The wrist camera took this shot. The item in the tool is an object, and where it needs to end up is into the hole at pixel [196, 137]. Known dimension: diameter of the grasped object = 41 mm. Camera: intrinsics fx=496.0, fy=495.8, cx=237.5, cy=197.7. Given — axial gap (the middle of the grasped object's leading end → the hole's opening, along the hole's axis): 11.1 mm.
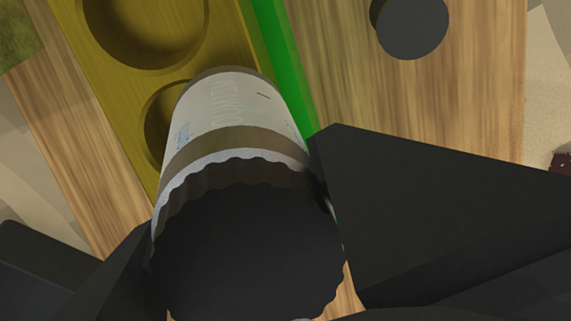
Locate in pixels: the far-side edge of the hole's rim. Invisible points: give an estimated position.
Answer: (184, 182)
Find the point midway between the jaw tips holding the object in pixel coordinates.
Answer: (237, 188)
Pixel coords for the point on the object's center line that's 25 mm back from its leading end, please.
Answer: (233, 146)
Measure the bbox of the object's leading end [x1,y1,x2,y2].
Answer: [178, 69, 280, 168]
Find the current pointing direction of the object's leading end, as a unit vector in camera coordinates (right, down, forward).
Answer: [-0.05, -0.46, 0.89]
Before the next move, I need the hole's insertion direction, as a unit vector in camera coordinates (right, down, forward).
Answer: [0.08, -0.52, 0.85]
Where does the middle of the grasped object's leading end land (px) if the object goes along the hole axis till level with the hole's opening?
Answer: (232, 109)
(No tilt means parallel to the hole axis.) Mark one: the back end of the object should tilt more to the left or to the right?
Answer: left
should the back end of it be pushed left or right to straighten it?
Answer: left
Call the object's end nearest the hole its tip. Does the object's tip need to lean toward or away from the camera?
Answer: It needs to lean toward the camera.
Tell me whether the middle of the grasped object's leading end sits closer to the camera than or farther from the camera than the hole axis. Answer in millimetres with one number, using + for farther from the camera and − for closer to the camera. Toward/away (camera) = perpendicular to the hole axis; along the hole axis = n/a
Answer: -15
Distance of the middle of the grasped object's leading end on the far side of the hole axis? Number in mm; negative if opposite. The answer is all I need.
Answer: -15
